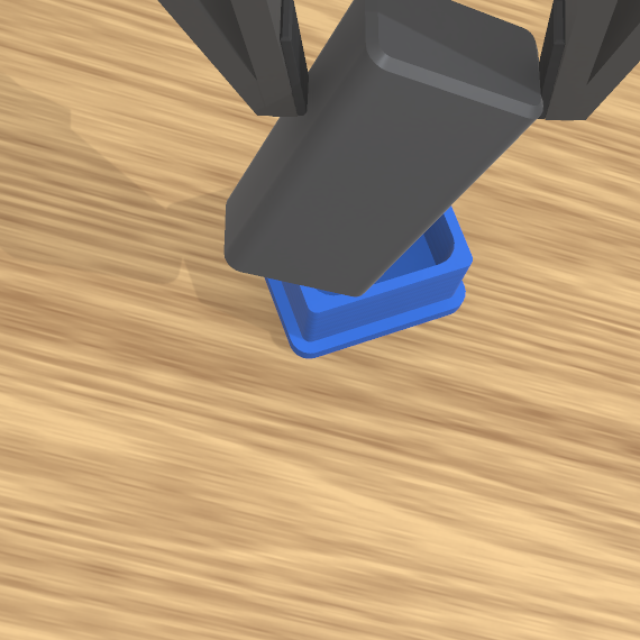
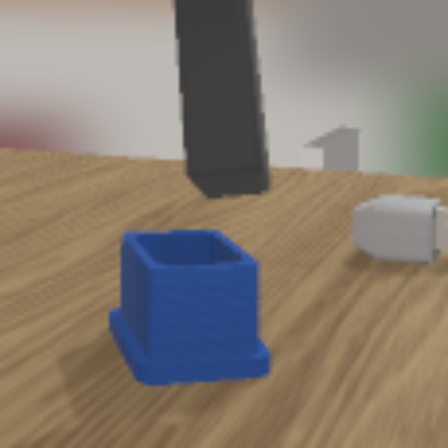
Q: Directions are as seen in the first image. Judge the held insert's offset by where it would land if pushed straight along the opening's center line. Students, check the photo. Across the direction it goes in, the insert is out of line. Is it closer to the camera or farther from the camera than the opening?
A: Closer
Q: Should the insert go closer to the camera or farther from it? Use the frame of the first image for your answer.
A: Farther
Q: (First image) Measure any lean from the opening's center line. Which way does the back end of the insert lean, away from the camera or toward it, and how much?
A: Away from the camera, 11 degrees.
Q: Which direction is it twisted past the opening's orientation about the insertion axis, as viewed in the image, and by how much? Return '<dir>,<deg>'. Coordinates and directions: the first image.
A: clockwise,22
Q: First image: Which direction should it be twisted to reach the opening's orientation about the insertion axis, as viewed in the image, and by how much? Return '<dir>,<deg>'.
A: counterclockwise,22
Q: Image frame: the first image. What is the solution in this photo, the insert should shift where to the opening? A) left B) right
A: B
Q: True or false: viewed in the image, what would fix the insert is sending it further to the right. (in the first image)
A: True
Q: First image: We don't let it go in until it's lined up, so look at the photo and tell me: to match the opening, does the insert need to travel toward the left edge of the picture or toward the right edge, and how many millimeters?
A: Toward the right edge, 11.0 mm
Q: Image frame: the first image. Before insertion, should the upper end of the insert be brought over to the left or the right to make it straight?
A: left
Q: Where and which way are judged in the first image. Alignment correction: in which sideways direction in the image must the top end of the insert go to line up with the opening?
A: Left
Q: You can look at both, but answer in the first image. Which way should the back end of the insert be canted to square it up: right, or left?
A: It should be canted left.
